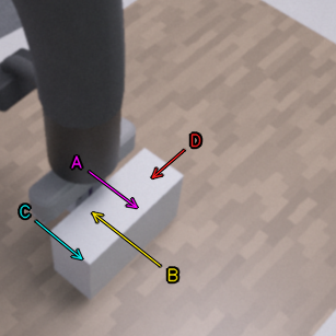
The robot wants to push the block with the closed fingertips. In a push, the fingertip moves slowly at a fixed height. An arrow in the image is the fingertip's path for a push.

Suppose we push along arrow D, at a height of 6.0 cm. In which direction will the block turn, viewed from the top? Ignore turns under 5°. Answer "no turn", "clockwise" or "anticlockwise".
no turn
